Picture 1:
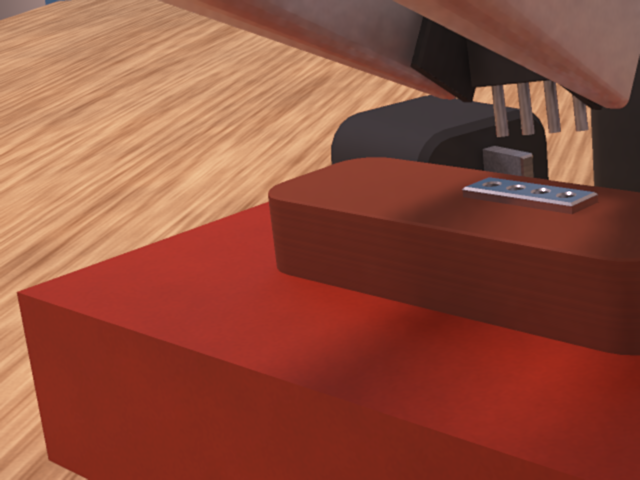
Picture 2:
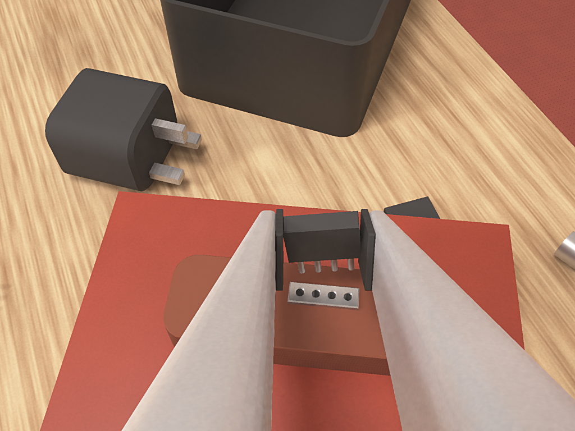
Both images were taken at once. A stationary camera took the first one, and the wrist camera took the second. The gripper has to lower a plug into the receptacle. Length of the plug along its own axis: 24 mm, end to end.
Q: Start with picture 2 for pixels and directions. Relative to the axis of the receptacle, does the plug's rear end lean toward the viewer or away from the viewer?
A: Away
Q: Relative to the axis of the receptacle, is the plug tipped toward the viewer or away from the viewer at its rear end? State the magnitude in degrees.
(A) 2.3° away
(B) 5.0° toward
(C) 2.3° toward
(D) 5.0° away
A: D
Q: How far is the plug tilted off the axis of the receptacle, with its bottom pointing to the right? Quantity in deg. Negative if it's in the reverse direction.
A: +7.9
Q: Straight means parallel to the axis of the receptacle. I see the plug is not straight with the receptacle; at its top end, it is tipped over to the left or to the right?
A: It is tipped to the left.
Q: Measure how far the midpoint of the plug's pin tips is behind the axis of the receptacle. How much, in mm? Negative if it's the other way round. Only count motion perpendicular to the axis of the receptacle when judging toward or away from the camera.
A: +4.3
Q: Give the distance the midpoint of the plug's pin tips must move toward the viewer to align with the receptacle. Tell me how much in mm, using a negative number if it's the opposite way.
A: +4.3
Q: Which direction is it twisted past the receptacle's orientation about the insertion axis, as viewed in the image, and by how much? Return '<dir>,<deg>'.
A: counterclockwise,6.0
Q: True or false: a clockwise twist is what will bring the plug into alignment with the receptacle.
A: True
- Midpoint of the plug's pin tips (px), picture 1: (541, 133)
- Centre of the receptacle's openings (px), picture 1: (528, 189)
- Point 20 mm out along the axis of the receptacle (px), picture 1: (520, 70)
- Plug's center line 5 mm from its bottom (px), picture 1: (538, 103)
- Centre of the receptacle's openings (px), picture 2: (323, 294)
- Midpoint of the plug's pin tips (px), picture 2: (326, 269)
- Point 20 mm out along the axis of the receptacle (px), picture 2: (327, 263)
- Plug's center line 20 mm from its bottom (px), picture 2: (321, 229)
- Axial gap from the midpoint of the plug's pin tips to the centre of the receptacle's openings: 8.5 mm
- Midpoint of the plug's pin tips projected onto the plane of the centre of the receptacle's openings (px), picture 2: (325, 282)
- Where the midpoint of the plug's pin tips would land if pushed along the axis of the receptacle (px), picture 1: (544, 182)
